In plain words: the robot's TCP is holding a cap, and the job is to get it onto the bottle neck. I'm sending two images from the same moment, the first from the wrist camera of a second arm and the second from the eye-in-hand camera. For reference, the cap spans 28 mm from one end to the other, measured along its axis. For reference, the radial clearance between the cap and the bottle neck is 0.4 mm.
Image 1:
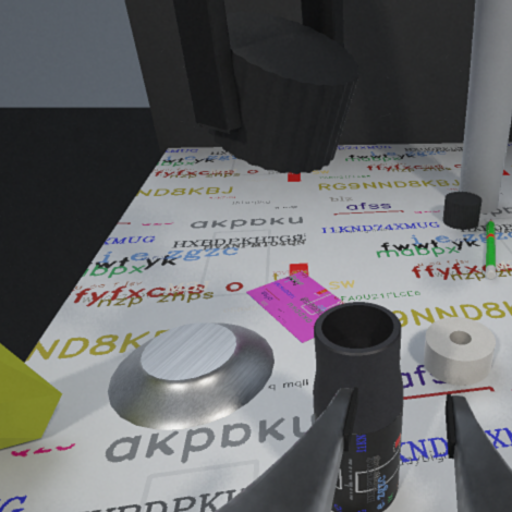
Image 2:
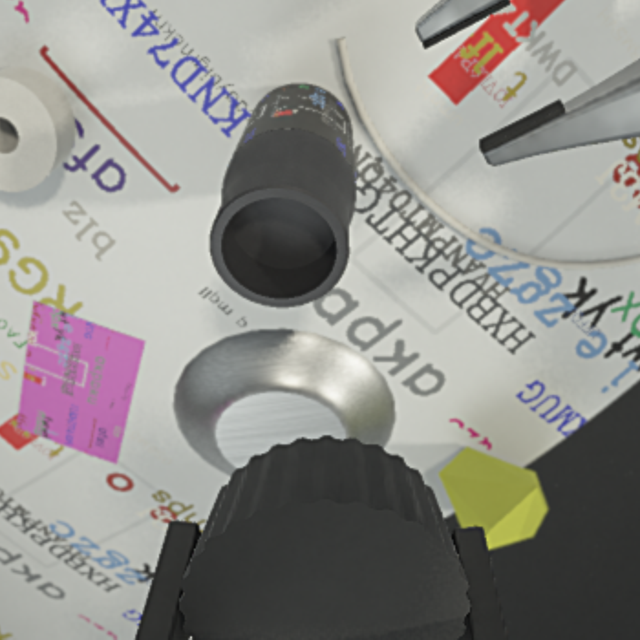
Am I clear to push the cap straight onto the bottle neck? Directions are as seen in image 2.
No. Tilt the cap's tail end 22 degrees away from the viewer, pivoting on its leading end. Move the cap 0.0152 m to the left and 0.0212 m toward the viewer. Then slide it straight on.
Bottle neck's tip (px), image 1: [357, 325]
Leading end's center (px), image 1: [273, 134]
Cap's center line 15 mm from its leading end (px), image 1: [282, 90]
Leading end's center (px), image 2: [326, 533]
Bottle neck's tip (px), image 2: [278, 250]
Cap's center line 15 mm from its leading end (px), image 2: [325, 573]
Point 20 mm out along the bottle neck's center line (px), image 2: [271, 287]
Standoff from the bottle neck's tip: 0.0747 m
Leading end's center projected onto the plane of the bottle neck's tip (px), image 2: [331, 324]
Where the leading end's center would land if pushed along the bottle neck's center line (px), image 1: [293, 322]
